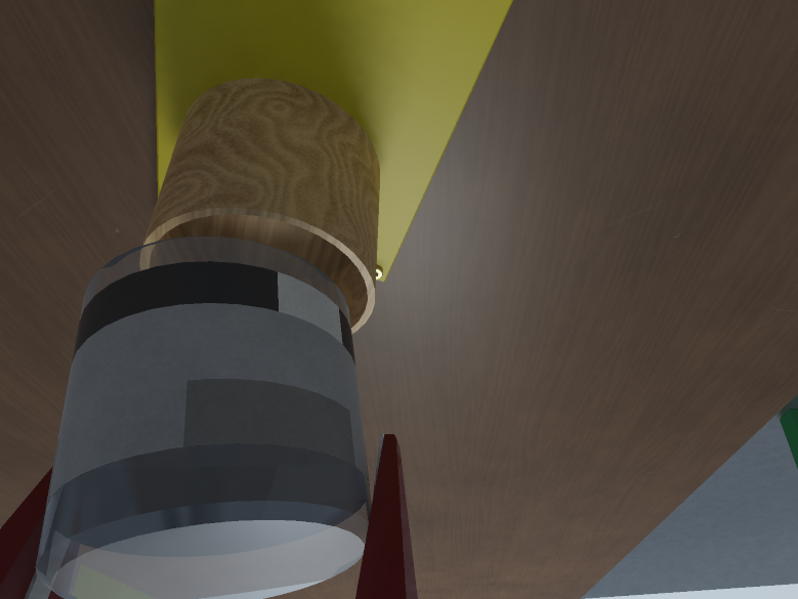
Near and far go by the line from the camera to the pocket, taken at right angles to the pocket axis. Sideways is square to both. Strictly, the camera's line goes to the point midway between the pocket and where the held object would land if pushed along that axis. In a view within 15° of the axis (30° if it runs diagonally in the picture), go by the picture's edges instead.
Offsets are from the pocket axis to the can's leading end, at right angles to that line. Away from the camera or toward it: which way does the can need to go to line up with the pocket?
away
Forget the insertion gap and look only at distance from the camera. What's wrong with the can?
Too close to the camera.
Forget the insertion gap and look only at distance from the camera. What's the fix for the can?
Move it away from the camera.
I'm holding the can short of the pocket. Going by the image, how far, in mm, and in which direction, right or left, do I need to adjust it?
6.5 mm, right
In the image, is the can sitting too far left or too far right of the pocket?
Left
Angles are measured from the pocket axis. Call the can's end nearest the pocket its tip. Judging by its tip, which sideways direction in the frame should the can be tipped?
Right
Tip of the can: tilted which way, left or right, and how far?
8° to the left
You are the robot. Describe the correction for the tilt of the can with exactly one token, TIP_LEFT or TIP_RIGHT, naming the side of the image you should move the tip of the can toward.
TIP_RIGHT
